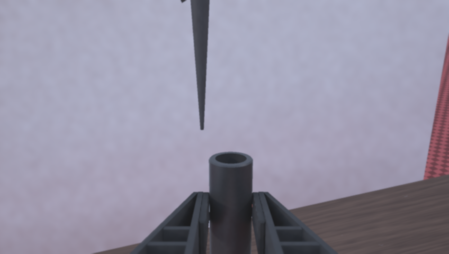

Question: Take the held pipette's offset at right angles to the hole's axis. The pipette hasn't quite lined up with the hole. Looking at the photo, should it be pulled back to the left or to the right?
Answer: It should be pulled back to the right.
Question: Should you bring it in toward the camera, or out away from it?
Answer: In toward the camera
